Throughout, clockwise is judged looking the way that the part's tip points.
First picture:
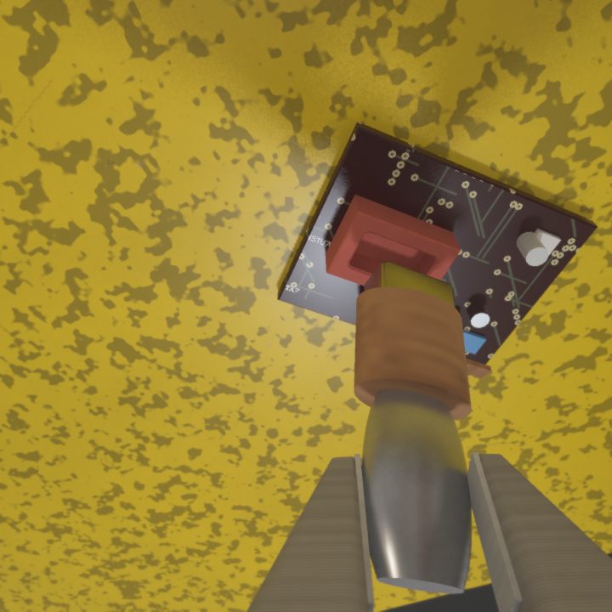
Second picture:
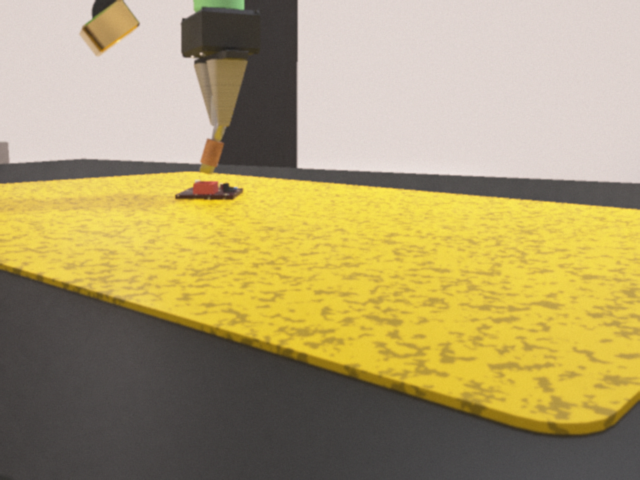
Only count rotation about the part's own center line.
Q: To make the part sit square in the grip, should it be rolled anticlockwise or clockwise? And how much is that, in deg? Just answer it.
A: Anticlockwise, 25°
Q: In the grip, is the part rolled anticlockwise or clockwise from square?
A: Clockwise
